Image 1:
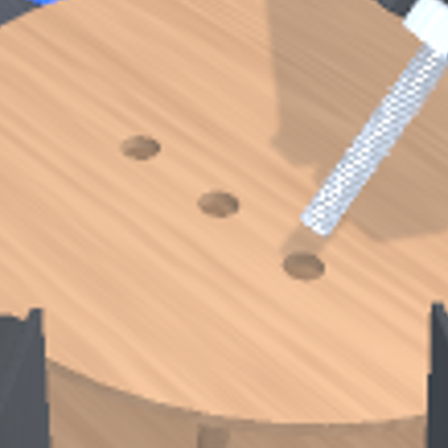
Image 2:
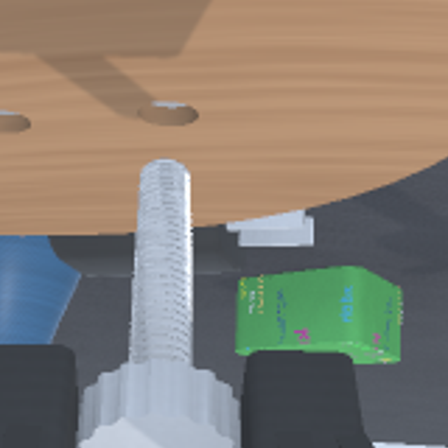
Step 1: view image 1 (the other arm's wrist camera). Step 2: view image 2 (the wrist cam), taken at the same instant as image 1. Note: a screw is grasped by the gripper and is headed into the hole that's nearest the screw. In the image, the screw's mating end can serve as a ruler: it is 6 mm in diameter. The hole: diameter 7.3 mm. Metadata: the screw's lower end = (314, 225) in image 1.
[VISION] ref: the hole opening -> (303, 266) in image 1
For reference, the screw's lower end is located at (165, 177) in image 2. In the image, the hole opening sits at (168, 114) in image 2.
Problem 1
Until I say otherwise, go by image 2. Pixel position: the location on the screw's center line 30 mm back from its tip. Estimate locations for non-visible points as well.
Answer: (160, 367)

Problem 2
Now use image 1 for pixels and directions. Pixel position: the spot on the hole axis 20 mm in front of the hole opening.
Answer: (319, 170)

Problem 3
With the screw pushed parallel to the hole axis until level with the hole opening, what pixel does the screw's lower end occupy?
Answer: (307, 265)

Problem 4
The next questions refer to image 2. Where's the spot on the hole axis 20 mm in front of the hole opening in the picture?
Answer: (159, 274)

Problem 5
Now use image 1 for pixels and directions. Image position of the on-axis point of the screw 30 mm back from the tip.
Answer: (420, 77)

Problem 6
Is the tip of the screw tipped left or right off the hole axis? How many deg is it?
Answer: Left, 25°

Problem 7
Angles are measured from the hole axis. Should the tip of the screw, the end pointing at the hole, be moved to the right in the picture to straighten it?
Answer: Yes

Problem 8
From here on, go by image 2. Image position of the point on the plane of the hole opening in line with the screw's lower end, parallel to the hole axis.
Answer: (168, 111)

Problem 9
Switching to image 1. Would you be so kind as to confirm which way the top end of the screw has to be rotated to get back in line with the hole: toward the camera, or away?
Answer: Toward

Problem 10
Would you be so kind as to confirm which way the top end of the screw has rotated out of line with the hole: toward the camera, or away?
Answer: Away

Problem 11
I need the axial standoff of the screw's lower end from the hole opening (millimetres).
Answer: 8 mm

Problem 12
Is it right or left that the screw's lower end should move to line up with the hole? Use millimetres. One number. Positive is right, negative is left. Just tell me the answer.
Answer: -1

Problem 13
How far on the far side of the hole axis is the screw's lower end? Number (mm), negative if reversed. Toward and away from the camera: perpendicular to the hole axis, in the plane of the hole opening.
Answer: 0
